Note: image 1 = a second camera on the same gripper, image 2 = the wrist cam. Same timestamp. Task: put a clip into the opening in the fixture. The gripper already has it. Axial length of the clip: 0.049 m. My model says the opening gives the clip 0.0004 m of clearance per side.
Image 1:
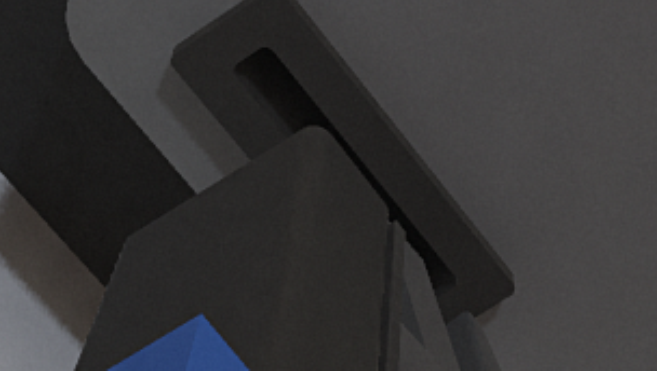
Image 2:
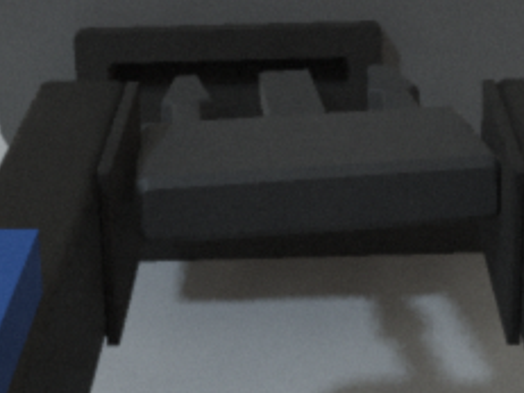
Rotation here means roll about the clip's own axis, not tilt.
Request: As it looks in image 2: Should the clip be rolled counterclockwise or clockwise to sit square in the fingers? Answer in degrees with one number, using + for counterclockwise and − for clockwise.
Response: -2
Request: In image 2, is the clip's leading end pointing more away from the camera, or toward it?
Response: Away
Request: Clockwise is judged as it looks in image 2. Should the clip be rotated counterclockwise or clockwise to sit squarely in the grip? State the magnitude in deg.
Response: Clockwise, 2°
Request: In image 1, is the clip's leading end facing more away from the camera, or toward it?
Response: Away
